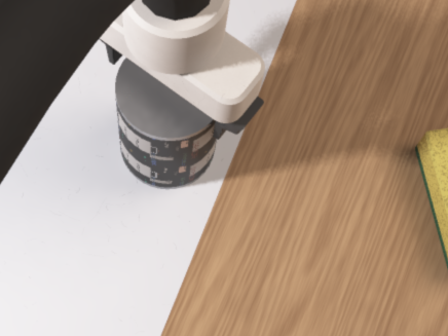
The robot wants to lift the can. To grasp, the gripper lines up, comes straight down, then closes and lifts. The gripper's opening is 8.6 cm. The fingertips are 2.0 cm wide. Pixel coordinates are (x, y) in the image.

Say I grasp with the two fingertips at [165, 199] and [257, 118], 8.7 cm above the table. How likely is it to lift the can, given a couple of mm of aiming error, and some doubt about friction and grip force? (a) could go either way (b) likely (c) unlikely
c
